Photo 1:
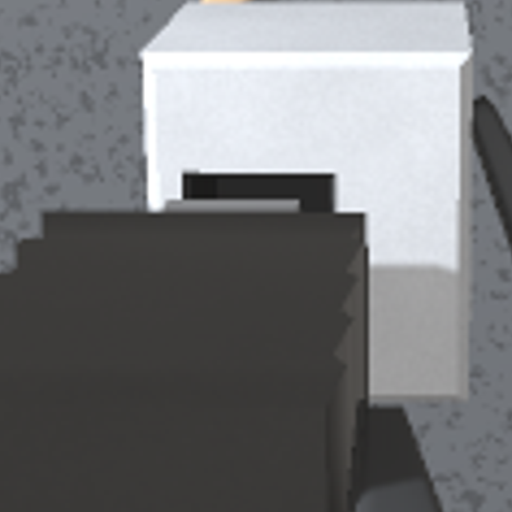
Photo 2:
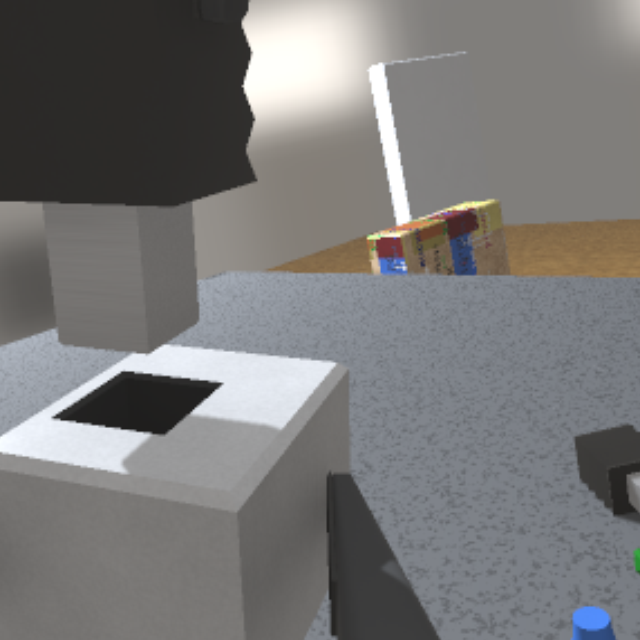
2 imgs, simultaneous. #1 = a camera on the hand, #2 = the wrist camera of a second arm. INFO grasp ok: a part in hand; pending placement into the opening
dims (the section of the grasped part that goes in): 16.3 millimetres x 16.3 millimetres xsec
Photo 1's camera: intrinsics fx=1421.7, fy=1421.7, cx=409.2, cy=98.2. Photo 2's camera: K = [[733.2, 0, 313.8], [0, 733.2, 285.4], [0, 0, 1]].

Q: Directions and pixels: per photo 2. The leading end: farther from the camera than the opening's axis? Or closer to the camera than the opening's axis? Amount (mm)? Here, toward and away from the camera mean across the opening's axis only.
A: 2.7 mm farther
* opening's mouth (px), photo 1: [261, 246]
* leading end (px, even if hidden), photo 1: [236, 260]
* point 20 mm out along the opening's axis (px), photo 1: [242, 302]
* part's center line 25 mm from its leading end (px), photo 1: [206, 337]
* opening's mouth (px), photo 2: [141, 399]
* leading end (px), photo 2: [132, 334]
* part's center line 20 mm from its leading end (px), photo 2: [121, 213]
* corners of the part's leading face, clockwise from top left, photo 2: [62, 345], [118, 316], [196, 323], [148, 354]
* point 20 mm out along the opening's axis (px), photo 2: [130, 283]
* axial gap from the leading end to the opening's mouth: 10.7 mm
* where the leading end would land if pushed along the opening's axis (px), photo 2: [138, 393]
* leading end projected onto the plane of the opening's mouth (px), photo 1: [246, 232]
